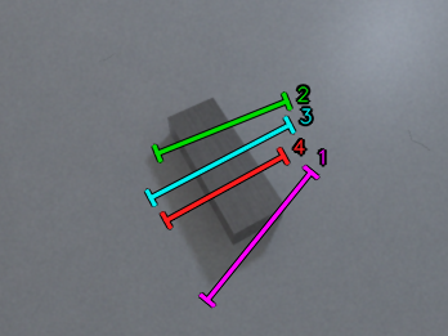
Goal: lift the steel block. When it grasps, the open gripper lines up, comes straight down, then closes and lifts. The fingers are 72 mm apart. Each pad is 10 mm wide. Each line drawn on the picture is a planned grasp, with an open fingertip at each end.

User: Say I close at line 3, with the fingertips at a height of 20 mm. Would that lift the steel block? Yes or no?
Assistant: No
